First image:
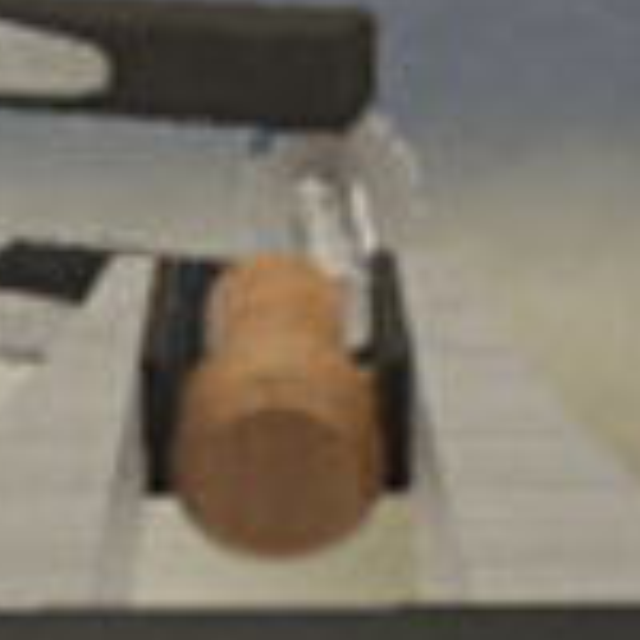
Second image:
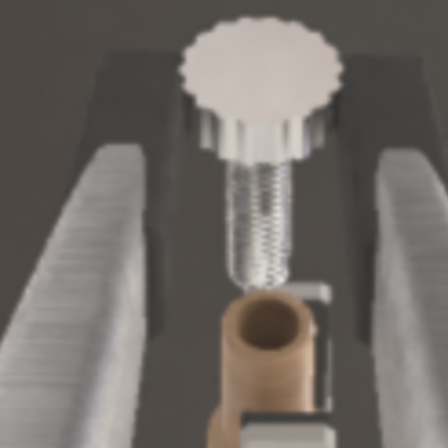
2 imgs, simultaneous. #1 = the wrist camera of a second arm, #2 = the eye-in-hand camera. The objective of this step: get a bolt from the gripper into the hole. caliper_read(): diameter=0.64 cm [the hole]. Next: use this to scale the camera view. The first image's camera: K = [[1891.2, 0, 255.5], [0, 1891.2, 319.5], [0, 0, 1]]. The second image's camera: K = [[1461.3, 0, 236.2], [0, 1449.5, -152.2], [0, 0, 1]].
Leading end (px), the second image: (258, 268)
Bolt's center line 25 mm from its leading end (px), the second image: (260, 77)
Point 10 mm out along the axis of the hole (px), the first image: (275, 259)
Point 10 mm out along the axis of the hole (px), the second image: (269, 253)
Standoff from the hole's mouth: 2.9 mm
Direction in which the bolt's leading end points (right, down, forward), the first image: [-0.01, 0.39, -0.92]

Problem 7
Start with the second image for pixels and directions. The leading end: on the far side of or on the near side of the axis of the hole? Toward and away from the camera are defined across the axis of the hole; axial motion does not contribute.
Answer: Far side

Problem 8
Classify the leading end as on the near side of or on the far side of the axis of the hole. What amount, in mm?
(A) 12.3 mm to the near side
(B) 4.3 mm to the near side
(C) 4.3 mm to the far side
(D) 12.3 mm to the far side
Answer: C
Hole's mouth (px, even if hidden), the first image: (275, 313)

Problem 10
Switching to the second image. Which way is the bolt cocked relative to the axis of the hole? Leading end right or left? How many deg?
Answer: 0.0°
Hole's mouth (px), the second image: (268, 323)
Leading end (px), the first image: (339, 309)
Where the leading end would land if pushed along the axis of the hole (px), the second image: (258, 288)
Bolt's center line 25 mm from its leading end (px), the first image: (328, 190)
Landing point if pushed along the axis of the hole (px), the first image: (341, 326)
